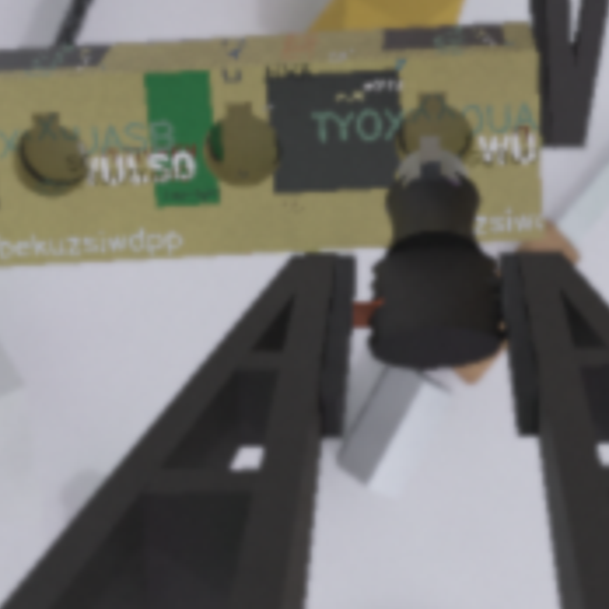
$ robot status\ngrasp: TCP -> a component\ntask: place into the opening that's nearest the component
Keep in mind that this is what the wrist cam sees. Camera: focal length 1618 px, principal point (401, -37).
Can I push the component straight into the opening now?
Yes. It's lined up and straight, so push it straight in.
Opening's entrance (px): (434, 140)
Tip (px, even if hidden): (432, 182)
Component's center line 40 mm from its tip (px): (435, 324)
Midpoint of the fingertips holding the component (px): (427, 269)
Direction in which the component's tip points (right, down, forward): [0.01, -0.21, 0.98]
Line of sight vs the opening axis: 18°
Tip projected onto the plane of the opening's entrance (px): (430, 140)
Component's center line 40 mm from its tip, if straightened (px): (435, 324)
